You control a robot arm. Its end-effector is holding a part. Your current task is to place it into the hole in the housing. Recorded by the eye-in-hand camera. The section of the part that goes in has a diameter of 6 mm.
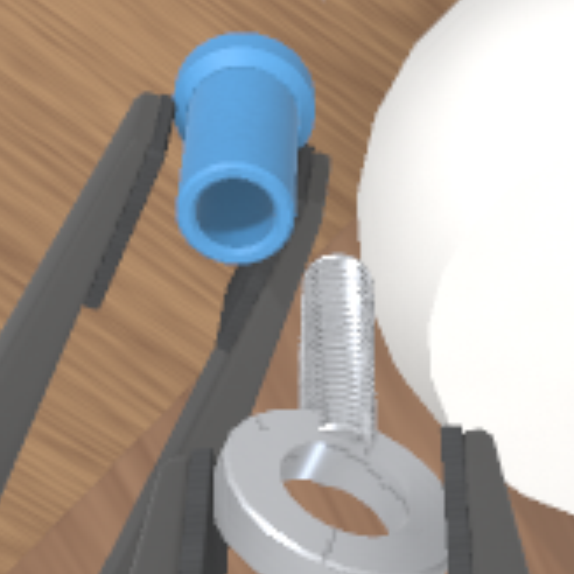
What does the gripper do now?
Move the part 8.9 mm to the left. Then push it straight in.

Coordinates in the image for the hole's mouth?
(235, 216)

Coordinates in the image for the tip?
(337, 282)

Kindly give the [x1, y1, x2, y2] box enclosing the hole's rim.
[195, 181, 275, 250]

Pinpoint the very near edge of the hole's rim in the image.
(236, 181)

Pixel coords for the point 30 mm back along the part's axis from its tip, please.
(336, 500)

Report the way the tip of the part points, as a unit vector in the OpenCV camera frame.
[-0.08, -0.58, 0.81]

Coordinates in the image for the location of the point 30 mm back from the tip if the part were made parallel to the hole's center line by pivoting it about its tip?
(336, 500)

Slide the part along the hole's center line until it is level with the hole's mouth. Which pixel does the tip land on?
(338, 223)
